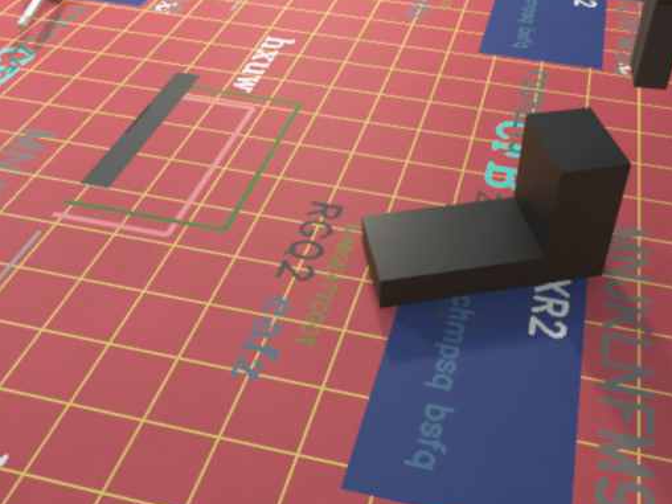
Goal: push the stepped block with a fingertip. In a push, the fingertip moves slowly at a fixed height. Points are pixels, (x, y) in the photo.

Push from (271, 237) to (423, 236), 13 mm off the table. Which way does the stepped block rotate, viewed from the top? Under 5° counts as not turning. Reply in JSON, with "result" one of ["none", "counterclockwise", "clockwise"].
{"result": "none"}
